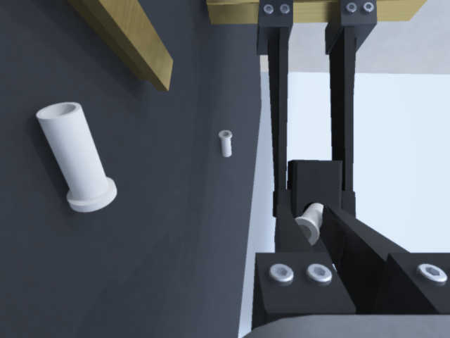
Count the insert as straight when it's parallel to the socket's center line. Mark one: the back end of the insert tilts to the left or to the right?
left

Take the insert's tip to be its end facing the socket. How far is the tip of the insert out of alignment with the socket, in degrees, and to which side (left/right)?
27 degrees, right

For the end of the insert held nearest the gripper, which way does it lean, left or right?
left

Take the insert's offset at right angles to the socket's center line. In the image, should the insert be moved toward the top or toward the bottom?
Bottom

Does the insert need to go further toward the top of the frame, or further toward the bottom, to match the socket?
Further toward the bottom

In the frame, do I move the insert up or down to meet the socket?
down

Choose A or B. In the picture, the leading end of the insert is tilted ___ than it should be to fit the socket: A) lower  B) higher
B
